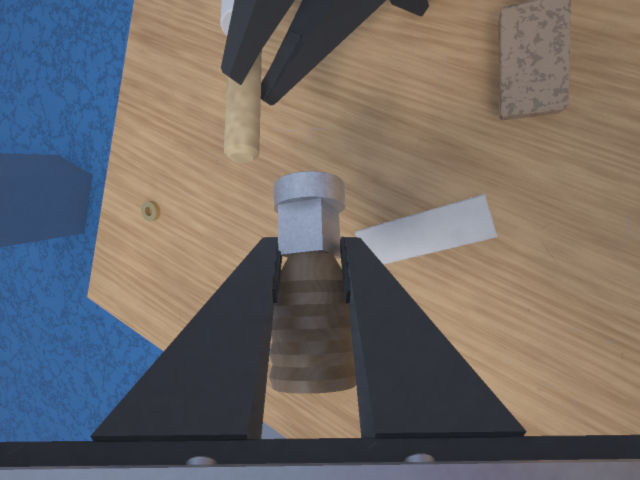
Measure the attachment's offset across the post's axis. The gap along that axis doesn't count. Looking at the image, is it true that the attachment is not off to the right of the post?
No

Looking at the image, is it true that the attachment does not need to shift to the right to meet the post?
Yes

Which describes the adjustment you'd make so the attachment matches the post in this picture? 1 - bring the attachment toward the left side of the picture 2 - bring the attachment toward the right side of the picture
1
